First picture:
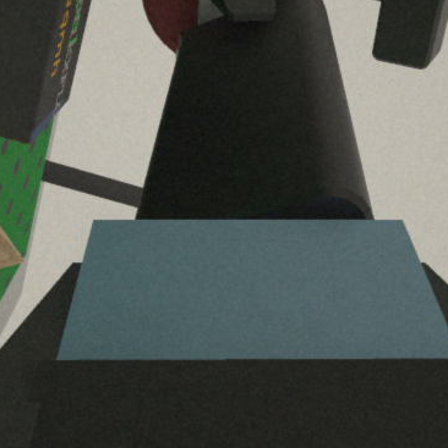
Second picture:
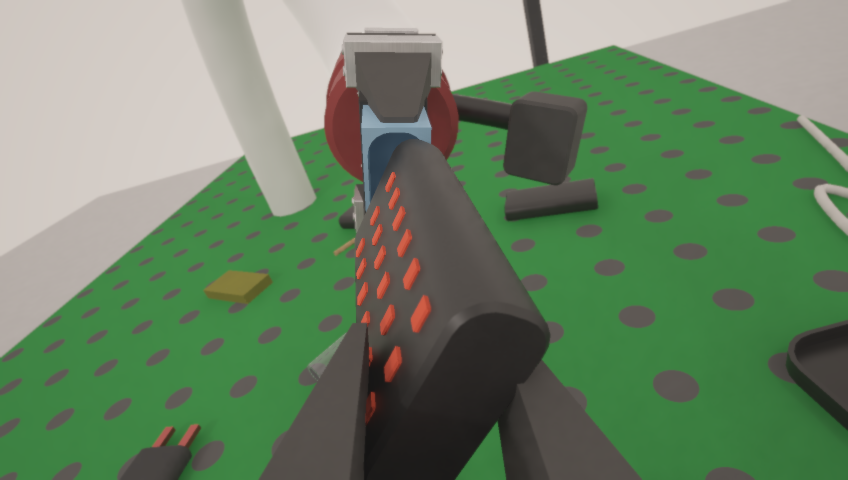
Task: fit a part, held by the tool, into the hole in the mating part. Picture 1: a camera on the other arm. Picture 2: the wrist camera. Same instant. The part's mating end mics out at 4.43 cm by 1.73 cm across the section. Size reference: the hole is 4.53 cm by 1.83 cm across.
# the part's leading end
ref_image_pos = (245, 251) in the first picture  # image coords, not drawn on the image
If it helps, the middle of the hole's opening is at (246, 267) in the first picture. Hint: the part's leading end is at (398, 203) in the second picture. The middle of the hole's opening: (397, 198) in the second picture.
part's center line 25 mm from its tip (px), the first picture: (248, 161)
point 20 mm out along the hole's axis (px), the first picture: (240, 191)
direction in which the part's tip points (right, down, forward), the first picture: [-0.06, 0.62, -0.79]
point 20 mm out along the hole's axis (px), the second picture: (400, 229)
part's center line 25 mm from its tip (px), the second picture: (406, 238)
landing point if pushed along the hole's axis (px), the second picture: (397, 198)
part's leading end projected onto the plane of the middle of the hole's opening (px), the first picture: (246, 266)

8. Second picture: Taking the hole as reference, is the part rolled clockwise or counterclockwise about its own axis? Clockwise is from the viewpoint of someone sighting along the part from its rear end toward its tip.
clockwise

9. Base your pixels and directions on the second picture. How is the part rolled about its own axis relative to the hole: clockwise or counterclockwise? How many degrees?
25° clockwise

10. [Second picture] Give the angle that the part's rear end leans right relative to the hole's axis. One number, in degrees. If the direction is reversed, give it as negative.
3

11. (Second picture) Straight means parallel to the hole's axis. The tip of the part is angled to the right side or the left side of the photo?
It is angled to the left side.

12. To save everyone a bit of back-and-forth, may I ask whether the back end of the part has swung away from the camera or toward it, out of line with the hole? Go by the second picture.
Toward

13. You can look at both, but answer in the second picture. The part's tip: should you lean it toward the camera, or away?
toward

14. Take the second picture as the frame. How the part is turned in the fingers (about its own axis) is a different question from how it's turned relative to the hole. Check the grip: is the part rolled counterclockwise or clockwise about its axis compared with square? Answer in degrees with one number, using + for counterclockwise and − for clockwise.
-24

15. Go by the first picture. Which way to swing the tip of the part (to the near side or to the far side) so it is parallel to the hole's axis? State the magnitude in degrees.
2° to the near side

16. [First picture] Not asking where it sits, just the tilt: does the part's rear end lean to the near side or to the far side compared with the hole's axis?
near side
